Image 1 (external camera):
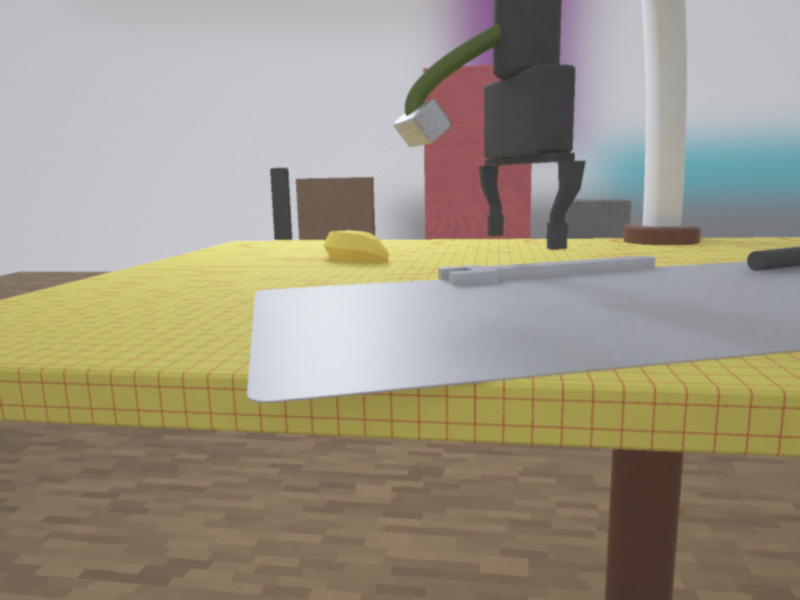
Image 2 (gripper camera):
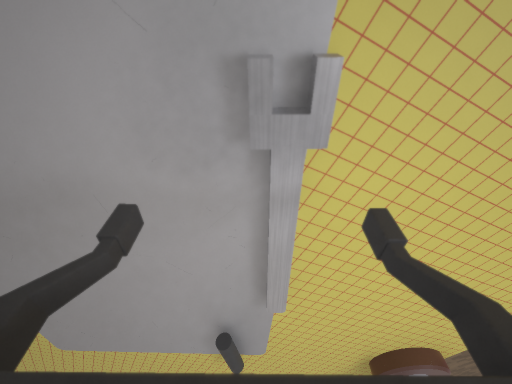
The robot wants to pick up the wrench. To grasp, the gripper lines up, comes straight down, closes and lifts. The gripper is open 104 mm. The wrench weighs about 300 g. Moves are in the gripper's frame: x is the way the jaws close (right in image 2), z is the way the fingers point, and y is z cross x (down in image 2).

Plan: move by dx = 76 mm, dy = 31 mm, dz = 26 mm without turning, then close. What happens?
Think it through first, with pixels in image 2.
Open fingertips: (290, 223) and (453, 226)
Their height above the table: 6 mm
Way in: a finger hits the wrench at (291, 221).
Answer: A finger hits the wrench on the way in.
